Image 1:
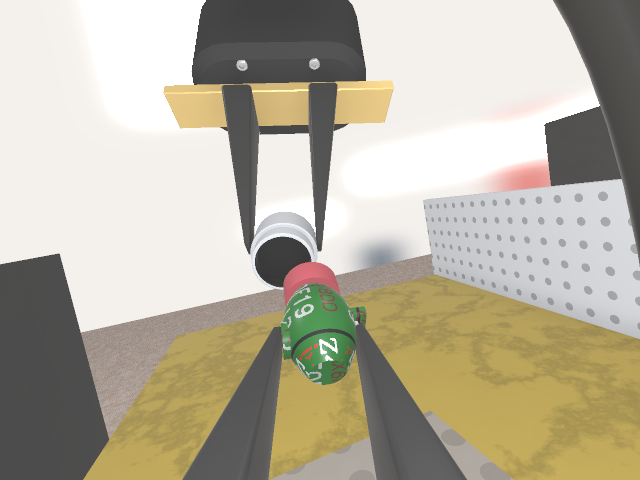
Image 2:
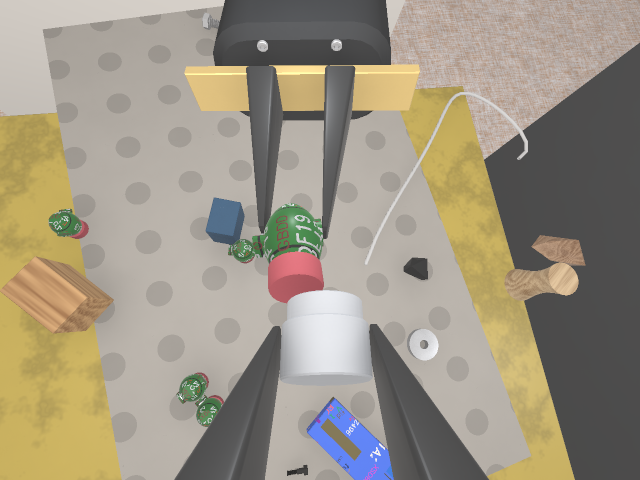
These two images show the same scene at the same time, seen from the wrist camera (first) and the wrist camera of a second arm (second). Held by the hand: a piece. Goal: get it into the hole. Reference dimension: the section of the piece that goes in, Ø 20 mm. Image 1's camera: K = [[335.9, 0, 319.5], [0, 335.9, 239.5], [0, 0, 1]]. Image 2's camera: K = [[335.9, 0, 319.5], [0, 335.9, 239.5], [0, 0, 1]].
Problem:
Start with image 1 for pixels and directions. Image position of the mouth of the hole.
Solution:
(283, 262)
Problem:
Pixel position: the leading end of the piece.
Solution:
(309, 282)
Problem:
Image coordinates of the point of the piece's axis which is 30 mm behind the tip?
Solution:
(322, 345)
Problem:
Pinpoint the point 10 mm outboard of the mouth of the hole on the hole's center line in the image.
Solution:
(282, 274)
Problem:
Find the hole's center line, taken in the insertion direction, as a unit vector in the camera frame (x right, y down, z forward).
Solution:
[-0.05, -0.37, 0.93]
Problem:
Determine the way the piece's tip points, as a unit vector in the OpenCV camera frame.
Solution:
[-0.16, -0.55, 0.82]
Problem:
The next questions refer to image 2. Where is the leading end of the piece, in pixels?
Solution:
(296, 289)
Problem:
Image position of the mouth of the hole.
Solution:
(324, 303)
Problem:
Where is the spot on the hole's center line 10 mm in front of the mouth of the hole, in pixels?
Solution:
(324, 275)
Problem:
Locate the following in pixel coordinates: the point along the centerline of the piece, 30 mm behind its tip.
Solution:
(291, 228)
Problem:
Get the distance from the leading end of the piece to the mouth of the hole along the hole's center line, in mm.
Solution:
6.8 mm
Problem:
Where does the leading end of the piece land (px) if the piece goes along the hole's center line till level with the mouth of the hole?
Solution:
(296, 308)
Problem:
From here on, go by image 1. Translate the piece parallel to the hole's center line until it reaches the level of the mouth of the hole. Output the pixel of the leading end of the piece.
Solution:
(309, 273)
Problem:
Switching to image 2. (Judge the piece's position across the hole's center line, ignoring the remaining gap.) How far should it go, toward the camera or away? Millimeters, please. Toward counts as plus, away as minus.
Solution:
+5.7 mm
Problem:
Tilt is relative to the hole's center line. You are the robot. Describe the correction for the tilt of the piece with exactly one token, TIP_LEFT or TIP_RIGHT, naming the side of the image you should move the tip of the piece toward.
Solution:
TIP_LEFT
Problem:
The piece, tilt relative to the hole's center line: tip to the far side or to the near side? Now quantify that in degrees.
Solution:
Near side, 11.9°
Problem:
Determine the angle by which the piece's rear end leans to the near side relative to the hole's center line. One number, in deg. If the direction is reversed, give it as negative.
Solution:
-11.9
